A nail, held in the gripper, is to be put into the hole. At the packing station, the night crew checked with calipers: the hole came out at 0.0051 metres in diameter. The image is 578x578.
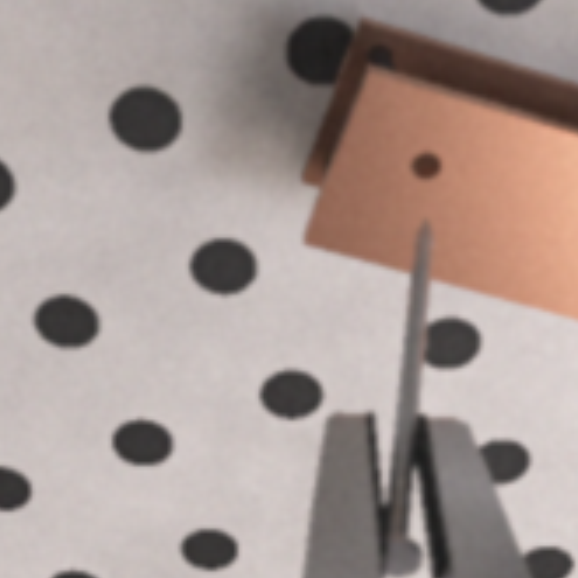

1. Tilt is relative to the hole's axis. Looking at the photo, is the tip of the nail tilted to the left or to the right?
To the right.

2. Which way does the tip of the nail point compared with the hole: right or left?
Right

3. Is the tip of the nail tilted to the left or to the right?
The tip is tilted to the right.

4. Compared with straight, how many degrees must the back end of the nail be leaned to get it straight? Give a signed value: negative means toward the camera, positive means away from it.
-4°

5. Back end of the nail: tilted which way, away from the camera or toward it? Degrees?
Away from the camera, 4°

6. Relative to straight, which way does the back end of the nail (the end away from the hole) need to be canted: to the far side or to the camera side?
Camera side

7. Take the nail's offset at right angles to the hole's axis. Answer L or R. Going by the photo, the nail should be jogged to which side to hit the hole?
R

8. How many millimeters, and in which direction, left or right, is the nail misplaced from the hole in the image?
2 mm, left
